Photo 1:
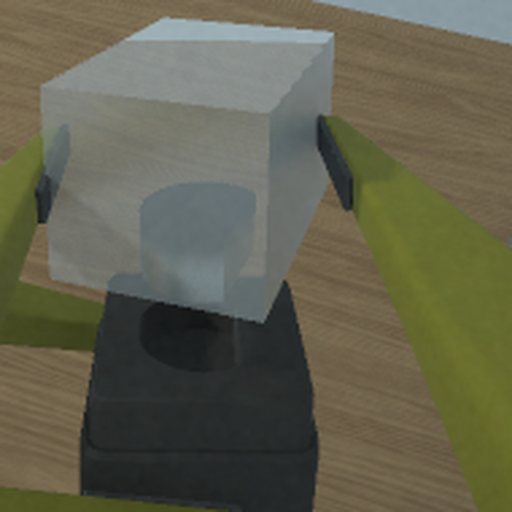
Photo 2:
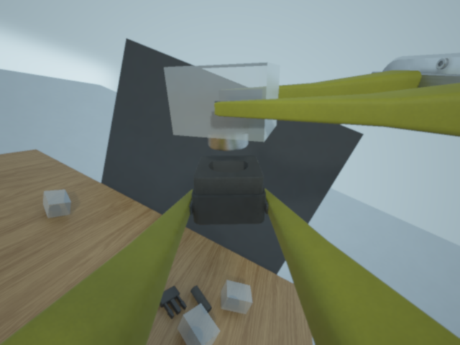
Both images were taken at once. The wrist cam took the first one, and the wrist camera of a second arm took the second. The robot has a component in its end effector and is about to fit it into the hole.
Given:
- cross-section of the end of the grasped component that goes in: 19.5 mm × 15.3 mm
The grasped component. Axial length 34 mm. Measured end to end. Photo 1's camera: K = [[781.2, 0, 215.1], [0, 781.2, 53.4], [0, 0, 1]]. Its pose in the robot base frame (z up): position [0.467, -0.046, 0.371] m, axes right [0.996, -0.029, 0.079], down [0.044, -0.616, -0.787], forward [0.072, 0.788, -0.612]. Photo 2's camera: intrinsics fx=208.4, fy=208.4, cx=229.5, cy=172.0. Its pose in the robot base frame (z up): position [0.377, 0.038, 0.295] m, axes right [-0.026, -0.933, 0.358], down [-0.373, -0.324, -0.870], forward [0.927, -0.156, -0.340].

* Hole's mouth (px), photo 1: (201,329)
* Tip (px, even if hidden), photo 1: (204,270)
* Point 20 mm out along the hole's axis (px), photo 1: (207,213)
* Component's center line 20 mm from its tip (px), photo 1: (205,147)
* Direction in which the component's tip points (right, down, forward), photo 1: [-0.01, 0.96, 0.27]
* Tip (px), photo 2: (228,144)
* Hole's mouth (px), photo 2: (228,164)
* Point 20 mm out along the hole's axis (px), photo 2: (227,124)
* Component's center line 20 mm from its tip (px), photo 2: (226,101)
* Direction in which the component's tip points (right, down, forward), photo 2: [0.03, 0.91, 0.42]
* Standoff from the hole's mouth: 10.5 mm
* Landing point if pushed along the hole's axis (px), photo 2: (228,164)
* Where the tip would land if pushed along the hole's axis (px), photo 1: (201,329)

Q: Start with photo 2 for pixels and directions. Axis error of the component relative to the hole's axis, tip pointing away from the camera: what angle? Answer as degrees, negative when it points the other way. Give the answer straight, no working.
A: 2.4

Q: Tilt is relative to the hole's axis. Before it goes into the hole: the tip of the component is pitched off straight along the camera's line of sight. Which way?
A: Away from the lens

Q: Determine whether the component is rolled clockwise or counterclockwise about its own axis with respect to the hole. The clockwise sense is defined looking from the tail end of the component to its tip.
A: Clockwise

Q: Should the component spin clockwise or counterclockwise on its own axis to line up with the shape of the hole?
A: Counterclockwise
